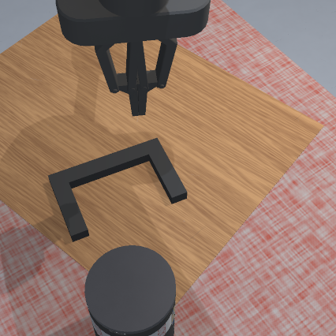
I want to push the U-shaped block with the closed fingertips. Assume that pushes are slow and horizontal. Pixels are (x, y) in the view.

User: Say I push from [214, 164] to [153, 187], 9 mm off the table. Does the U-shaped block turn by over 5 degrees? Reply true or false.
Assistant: true
